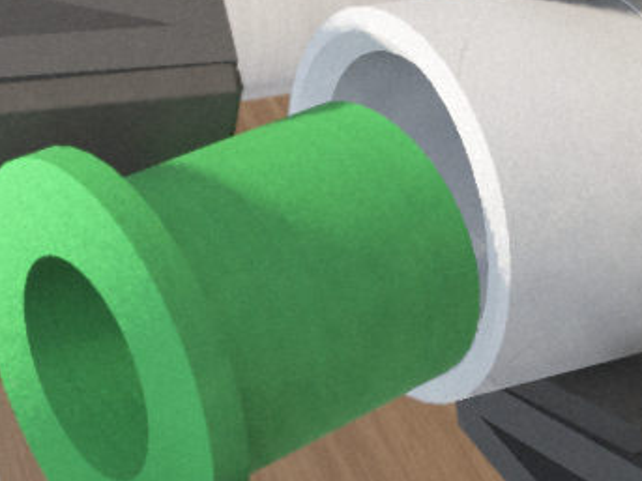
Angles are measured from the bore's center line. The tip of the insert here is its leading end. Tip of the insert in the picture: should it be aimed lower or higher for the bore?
lower
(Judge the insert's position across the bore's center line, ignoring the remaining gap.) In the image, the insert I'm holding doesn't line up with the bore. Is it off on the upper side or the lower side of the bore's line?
lower
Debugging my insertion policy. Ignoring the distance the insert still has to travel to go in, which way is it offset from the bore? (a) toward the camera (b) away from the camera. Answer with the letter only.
a
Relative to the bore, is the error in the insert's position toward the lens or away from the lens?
Toward the lens
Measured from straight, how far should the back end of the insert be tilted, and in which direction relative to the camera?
7°, away from the camera
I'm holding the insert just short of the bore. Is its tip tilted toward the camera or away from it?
Away from the camera.
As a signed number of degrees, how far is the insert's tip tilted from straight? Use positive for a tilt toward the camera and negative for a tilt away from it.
-7°
